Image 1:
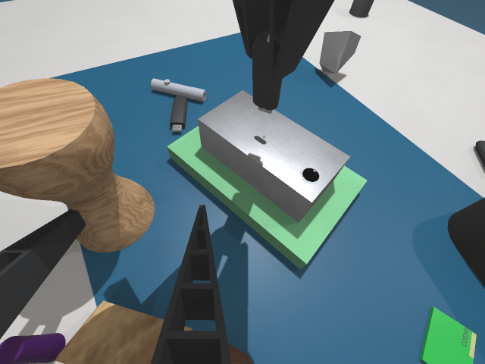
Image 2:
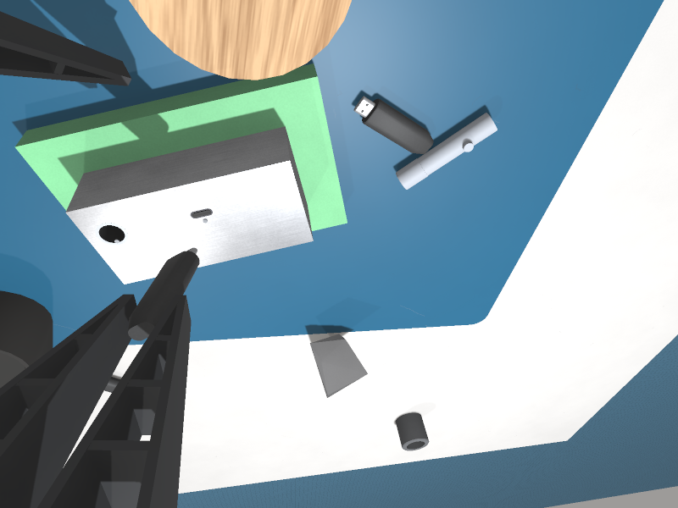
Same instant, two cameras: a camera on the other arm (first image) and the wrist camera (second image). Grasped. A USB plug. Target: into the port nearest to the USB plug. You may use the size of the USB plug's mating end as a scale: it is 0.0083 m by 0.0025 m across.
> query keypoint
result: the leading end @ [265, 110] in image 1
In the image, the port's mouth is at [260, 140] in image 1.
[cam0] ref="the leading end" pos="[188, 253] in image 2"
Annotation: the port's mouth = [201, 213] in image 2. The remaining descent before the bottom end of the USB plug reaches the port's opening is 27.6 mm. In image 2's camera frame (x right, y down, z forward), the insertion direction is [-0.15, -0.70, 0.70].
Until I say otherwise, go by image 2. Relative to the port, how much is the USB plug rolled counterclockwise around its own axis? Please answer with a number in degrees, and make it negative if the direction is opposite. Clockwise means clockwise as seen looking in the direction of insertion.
18

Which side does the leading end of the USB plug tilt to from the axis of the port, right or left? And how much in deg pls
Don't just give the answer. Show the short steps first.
Leading end at [188, 253]
30 mm back along its center line: [161, 299]
If it were straight, that would be at [180, 315]
The difference has a component of 20.6 px left
At about 3.25 px/mm, that's 20.6 / 3.25 = 6.3 mm
Its rear end leans asin(6.3 / 30) = 12° that way, so its leading end points right
=> 12° right

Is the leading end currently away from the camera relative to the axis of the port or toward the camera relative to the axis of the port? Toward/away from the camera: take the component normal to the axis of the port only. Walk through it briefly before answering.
Image 2: leading end at [188, 253], port at [201, 213]
Image 1: leading end at [265, 110], port at [260, 140]
Let g be the gap along the axis, d the offset away from image 2's camera, and s the offset to the right in image 2
s ≈ -3.2 mm
In image 2 it looks 15.7 mm out along the axis: 0.63 g + 0.77 d + 0.01 s = 15.7
In image 1 it looks -0.3 mm across the axis (right is positive): 0.86 d - 0.51 s = -0.3
Solving: g = 27.7 mm, d = -2.2 mm
=> toward

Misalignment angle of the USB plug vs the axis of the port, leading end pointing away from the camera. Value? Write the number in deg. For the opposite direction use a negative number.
12

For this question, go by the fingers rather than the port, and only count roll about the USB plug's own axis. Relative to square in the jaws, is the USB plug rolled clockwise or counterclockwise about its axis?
counterclockwise

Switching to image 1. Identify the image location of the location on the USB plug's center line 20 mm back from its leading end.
[266, 85]

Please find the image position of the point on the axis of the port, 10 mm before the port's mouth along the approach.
[262, 128]

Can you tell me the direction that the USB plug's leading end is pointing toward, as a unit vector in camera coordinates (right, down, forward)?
[0.05, 0.30, 0.95]

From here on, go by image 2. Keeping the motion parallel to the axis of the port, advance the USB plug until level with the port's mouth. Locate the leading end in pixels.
[194, 208]

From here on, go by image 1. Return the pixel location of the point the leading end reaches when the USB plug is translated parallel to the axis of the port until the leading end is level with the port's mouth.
[258, 144]

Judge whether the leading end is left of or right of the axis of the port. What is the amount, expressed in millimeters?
0.3 mm left
